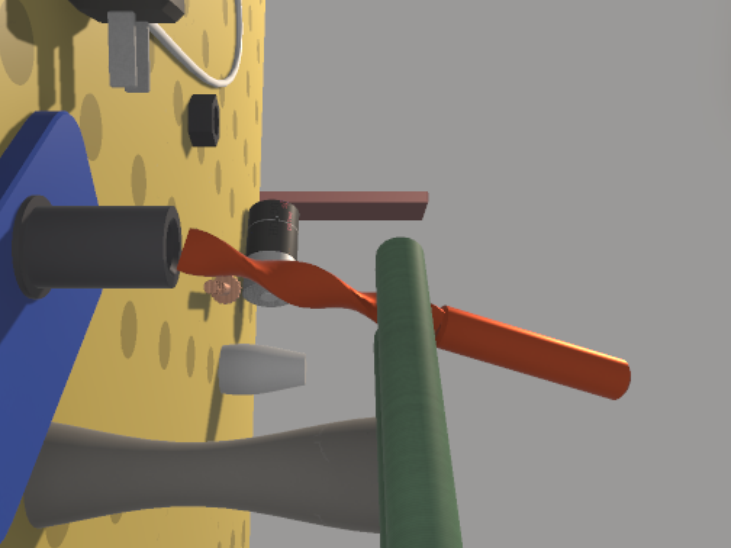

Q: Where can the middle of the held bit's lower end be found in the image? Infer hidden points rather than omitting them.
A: (183, 248)
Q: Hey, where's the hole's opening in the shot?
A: (173, 247)
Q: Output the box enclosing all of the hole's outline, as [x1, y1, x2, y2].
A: [167, 223, 178, 271]
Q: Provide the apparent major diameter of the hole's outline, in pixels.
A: 48 px
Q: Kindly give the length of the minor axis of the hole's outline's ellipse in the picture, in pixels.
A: 11 px
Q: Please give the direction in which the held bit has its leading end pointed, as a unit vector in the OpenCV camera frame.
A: [-0.94, -0.30, -0.18]
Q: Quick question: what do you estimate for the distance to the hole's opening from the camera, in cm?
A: 15.6 cm
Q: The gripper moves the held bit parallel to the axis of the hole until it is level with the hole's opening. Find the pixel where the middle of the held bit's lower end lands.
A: (176, 248)
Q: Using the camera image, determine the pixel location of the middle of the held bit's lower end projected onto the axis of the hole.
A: (179, 247)
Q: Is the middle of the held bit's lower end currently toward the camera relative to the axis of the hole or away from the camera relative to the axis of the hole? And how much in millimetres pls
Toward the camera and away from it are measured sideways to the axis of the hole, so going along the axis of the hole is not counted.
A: Away, 3 mm
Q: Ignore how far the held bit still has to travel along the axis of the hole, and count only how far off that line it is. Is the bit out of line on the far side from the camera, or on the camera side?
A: On the far side from the camera, 3 mm.
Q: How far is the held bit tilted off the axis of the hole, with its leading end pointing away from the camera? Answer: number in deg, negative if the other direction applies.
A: -10.9
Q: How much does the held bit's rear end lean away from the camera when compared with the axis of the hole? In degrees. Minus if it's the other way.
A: 10.9
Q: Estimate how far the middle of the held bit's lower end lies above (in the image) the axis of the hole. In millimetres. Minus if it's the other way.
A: 0
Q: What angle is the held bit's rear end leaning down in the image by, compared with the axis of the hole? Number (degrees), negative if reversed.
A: 17.1
